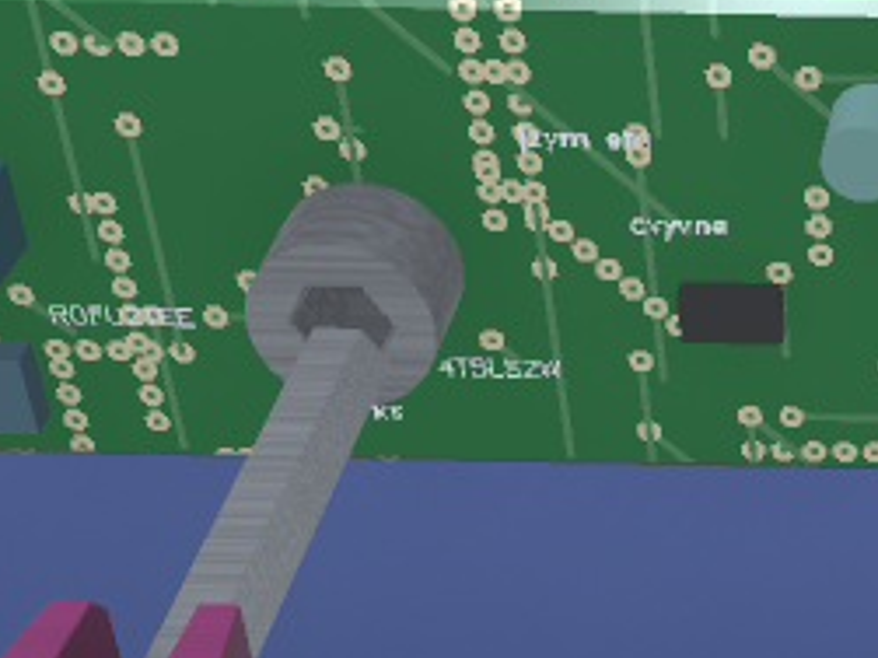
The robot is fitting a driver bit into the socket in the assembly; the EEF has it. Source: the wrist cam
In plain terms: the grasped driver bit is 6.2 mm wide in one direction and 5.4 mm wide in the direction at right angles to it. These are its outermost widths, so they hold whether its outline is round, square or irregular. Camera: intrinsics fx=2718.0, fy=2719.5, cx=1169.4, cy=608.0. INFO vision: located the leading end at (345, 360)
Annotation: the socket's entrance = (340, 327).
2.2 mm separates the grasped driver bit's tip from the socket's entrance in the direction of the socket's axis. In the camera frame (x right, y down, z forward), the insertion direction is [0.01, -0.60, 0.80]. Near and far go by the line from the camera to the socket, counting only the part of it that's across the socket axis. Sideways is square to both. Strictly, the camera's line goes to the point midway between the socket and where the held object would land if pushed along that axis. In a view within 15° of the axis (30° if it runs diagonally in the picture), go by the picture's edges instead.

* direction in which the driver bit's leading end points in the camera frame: [0.01, -0.60, 0.80]
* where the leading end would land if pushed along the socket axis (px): (353, 343)

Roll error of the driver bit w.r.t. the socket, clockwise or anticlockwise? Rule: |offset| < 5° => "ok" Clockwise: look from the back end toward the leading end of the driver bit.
ok

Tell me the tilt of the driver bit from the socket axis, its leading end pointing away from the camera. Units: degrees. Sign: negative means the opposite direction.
0

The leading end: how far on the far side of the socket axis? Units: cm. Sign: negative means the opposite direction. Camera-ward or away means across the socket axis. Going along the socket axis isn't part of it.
0.07
